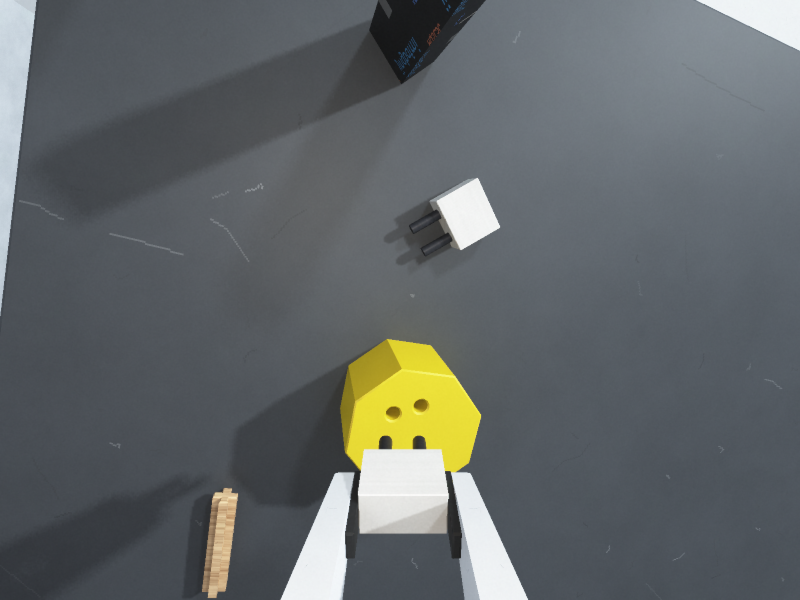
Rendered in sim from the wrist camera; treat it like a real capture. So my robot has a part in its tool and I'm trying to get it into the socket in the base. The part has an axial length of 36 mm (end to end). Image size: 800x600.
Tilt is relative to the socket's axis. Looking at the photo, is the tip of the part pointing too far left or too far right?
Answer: It's pointing too far right.
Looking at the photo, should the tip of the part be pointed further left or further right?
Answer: It should be pointed further left.
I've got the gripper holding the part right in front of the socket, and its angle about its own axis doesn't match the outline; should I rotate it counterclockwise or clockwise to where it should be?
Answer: Rotate it 10° counterclockwise.
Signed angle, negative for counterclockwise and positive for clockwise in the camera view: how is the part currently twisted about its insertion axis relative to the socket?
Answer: 10°
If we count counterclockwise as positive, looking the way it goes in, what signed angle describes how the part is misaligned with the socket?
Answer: -10°
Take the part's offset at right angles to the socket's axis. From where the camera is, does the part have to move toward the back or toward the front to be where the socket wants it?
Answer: back
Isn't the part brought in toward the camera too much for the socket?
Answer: Yes
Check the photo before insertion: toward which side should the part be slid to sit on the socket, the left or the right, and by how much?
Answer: The right, 6.0 mm
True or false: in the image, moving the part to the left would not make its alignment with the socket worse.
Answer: False
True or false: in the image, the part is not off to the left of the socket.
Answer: False
